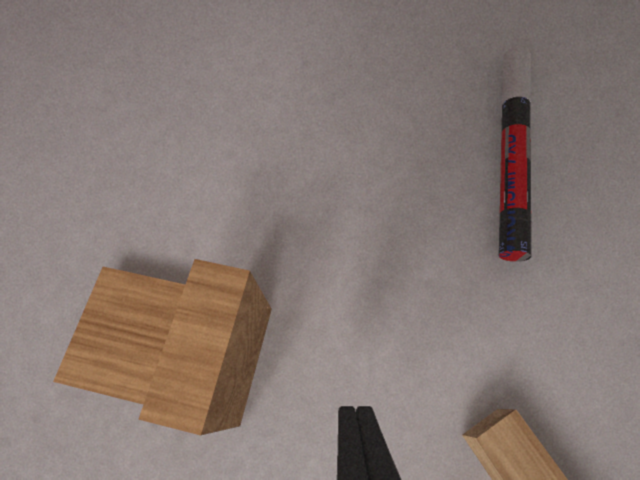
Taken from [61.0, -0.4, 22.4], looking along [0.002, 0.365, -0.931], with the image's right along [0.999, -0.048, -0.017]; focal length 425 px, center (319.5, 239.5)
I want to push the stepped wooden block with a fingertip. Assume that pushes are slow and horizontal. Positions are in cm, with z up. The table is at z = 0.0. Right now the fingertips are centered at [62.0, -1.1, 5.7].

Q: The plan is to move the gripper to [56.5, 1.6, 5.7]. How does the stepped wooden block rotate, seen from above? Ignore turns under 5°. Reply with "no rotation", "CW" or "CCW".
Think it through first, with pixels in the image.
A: The push goes from [355, 425] to [206, 355].
In the image, it goes mostly left.
The center of mass is at [190, 346]. Projected to the push's height, it's at [164, 335].
The push's line passes through the center of mass.
Pushing left, through the center of mass, slides it with almost no turn.
Answer: no rotation

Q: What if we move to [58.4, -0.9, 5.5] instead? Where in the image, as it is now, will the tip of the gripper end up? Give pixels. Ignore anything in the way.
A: [257, 425]

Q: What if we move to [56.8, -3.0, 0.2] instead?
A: [240, 471]

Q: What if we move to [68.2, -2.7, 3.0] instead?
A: [506, 456]

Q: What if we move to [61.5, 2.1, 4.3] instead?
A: [335, 341]

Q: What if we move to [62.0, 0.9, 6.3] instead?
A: [352, 366]

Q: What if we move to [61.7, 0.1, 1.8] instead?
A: [342, 392]

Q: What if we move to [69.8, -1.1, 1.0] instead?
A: [518, 412]

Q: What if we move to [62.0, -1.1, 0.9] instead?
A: [349, 421]
